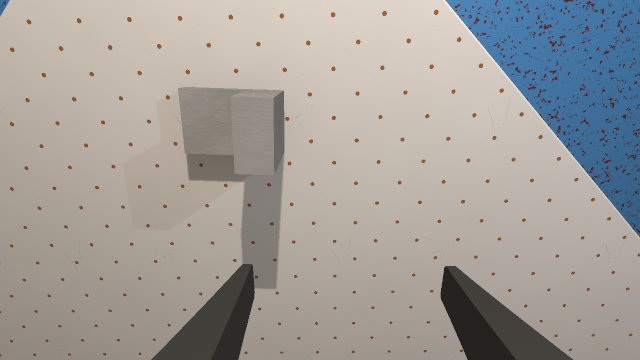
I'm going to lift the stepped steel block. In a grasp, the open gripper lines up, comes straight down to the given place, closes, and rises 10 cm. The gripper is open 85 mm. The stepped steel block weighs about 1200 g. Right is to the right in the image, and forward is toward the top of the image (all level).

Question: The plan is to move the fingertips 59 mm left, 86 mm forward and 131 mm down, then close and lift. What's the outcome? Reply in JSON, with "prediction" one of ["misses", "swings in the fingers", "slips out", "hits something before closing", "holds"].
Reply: {"prediction": "misses"}
